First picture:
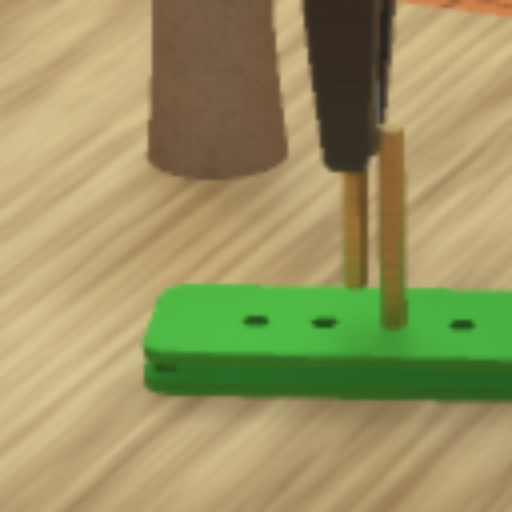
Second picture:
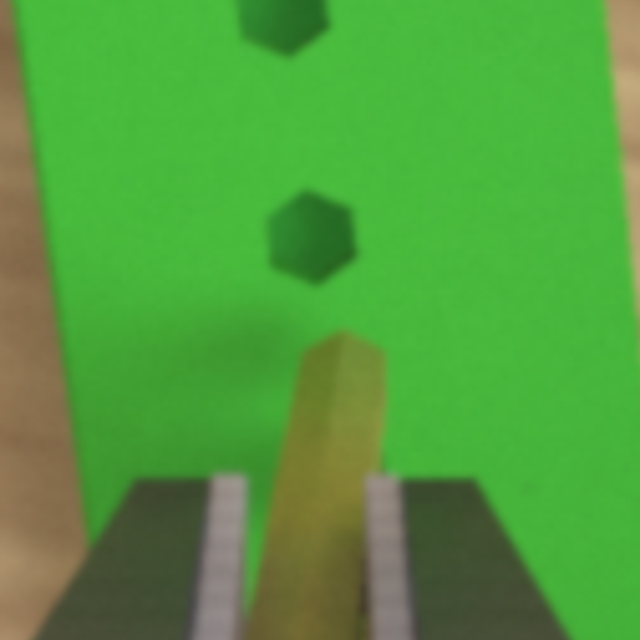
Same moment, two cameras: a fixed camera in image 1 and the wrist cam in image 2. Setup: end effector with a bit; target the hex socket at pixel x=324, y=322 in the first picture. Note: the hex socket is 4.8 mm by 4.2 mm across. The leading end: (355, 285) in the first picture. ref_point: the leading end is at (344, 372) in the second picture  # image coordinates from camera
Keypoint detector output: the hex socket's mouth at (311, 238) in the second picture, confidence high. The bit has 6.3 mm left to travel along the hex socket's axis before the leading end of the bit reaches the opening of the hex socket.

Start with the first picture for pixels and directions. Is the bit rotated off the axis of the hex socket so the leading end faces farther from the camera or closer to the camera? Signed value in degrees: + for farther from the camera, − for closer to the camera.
3.3
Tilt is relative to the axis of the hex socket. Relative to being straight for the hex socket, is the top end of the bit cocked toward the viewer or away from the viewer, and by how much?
Toward the viewer, 3.3°
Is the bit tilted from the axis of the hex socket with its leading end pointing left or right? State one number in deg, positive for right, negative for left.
-0.7
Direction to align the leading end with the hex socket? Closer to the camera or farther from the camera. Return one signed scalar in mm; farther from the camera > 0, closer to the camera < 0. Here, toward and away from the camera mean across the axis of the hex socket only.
-0.4
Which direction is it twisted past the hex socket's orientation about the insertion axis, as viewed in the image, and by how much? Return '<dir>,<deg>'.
clockwise,7.0
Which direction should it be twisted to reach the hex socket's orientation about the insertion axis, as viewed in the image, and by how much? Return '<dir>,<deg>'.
counterclockwise,7.0
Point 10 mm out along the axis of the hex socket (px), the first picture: (323, 265)
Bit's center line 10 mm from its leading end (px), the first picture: (354, 228)
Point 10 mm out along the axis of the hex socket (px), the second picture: (310, 290)
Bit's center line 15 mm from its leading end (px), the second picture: (327, 486)
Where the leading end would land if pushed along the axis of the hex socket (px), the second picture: (343, 336)
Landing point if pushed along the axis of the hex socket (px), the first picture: (356, 320)
